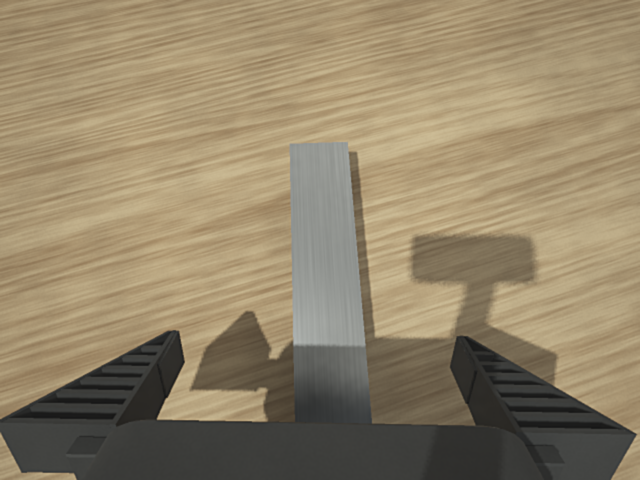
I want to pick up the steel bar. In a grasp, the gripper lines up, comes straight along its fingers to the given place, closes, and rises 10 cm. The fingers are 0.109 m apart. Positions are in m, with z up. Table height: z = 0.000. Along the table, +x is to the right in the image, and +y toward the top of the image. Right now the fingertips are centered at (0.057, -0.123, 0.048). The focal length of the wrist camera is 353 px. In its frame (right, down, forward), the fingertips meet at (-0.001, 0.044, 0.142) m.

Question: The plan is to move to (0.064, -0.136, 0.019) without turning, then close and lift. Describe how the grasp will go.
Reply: It swings in the fingers, since they grip too far from its center of mass.
